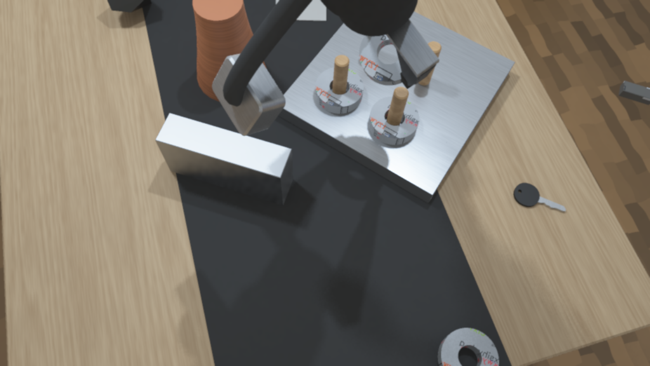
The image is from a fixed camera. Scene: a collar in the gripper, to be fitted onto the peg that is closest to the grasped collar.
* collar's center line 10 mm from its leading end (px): (389, 53)
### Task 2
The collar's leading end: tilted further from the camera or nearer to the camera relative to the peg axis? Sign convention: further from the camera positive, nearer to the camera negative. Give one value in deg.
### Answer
24
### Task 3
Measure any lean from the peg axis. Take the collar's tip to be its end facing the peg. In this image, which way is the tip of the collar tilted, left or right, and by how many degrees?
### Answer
Right, 7 degrees
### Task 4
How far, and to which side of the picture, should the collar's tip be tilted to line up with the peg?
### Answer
7° to the left
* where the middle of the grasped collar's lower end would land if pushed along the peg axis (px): (382, 92)
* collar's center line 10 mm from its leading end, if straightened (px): (392, 49)
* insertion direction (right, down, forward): [-0.03, 0.43, 0.90]
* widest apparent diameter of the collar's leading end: 60 px
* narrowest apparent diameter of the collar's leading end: 56 px
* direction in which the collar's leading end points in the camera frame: [0.19, 0.07, 0.98]
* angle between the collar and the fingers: 0°
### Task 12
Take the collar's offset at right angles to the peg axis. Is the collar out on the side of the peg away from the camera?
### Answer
No
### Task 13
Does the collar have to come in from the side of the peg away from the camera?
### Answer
No
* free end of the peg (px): (401, 92)
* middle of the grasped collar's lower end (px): (390, 56)
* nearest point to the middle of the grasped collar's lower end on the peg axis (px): (411, 56)
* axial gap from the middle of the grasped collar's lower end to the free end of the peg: 55 mm
